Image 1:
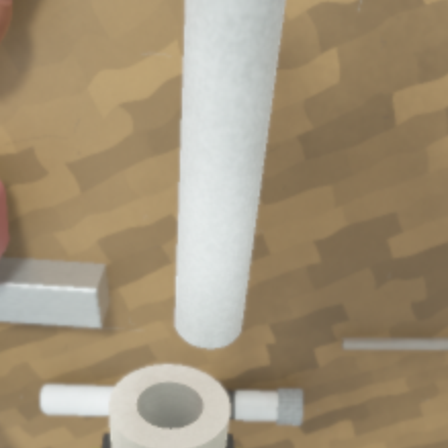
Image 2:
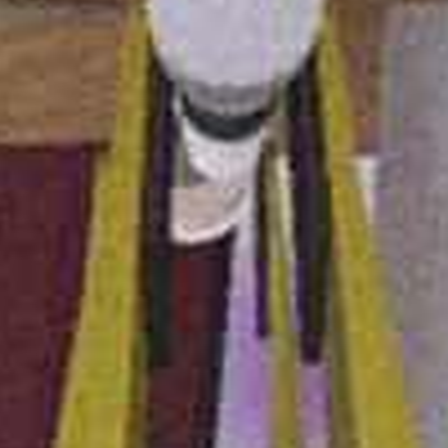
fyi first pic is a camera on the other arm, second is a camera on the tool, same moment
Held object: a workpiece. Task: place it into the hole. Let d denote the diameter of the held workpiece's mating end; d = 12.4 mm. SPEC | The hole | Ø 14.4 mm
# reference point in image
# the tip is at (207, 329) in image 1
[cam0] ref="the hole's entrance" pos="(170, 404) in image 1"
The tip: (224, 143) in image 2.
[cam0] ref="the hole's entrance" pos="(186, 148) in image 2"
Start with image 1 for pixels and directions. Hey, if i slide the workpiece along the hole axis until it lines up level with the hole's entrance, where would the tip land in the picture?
(201, 411)

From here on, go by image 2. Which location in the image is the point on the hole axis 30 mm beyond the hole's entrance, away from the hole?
(183, 127)

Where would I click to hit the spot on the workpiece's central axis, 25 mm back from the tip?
(225, 124)

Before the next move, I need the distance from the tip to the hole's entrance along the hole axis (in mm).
22.1

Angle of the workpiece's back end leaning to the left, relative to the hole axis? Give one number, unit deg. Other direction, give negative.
0

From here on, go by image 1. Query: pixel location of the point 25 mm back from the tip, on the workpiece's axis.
(218, 202)

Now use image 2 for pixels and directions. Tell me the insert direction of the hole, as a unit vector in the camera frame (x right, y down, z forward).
[-0.14, 0.25, 0.96]

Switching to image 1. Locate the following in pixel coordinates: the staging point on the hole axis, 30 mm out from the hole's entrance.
(173, 286)

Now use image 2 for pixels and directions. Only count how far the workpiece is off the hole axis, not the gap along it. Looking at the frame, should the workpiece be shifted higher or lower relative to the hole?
Higher

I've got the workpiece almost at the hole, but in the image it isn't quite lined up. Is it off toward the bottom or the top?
bottom

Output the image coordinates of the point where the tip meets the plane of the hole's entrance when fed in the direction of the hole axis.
(223, 157)

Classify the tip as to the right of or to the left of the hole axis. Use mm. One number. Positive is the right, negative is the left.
+6.7

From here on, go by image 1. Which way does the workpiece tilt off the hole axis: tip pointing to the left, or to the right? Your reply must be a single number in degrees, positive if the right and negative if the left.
0
